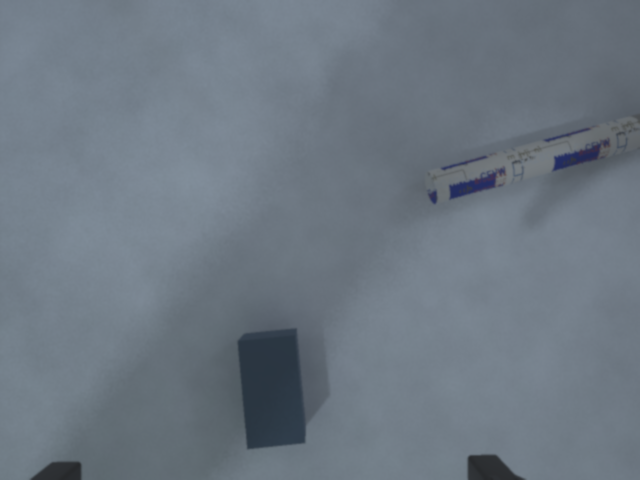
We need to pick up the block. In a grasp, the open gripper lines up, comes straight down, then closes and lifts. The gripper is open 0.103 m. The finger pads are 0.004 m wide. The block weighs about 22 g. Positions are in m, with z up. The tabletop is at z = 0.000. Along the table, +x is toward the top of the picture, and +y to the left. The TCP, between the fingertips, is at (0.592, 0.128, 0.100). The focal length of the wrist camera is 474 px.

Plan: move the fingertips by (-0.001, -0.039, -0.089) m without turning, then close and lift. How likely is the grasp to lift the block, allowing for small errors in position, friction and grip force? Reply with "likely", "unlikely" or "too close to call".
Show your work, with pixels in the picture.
Open fingertips: (263, 386) and (487, 383)
Their height above the table: 0.010 m
Way in: a finger hits the block at (242, 387).
Answer: unlikely

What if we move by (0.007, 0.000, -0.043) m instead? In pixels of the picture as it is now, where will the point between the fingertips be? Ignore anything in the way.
(285, 398)

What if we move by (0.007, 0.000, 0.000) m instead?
(276, 446)

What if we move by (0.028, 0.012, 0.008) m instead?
(227, 372)
